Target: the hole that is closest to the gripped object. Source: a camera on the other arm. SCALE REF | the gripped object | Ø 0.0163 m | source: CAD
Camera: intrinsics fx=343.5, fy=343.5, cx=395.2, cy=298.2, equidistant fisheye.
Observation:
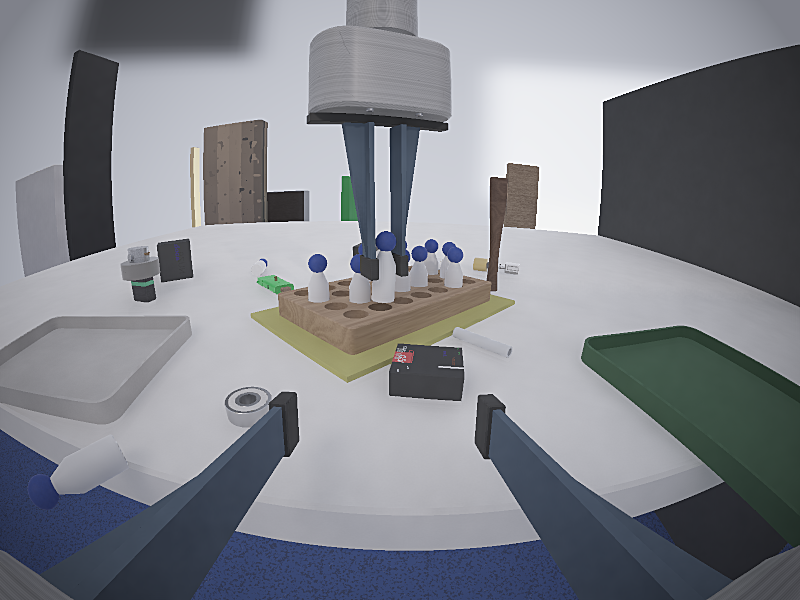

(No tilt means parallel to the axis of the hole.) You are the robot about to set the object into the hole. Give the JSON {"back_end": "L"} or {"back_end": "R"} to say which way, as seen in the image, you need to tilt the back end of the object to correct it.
{"back_end": "L"}
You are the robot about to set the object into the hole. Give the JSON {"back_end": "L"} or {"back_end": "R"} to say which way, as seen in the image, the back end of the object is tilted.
{"back_end": "R"}
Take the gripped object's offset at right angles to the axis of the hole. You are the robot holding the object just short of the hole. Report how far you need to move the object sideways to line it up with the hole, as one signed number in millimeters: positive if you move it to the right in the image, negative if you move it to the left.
-2 mm
